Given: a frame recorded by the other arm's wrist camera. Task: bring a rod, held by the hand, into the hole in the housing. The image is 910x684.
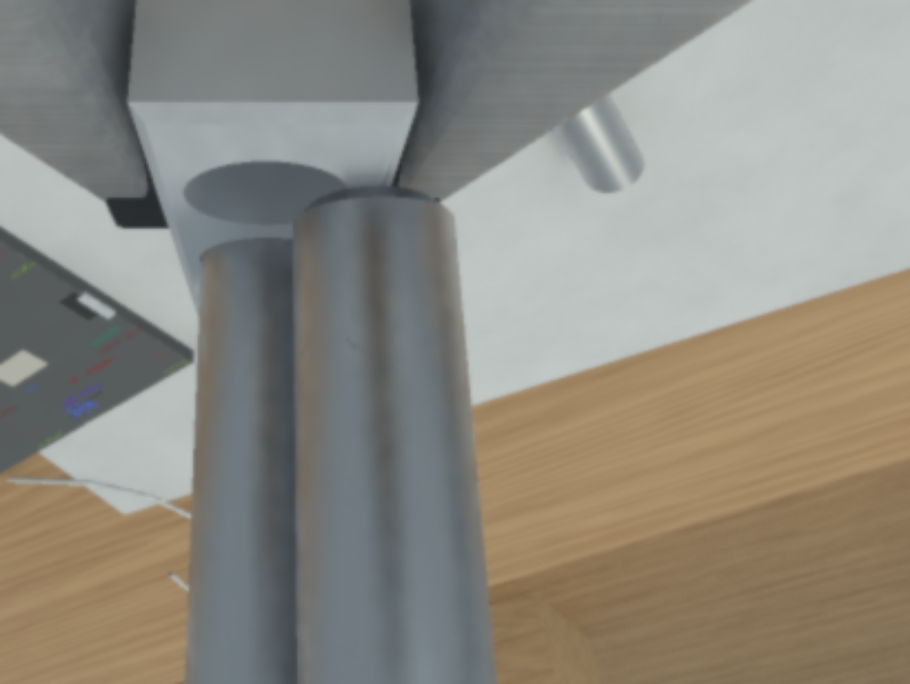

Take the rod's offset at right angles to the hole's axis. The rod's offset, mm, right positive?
12 mm

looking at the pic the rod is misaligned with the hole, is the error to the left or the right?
to the right

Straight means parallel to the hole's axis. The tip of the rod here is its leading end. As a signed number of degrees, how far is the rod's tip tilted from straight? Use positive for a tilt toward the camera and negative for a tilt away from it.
+3°

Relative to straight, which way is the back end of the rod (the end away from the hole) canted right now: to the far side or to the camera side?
Far side

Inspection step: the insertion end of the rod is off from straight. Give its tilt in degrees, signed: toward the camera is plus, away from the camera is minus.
3°

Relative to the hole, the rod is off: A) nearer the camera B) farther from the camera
B

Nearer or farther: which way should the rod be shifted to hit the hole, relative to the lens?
Nearer
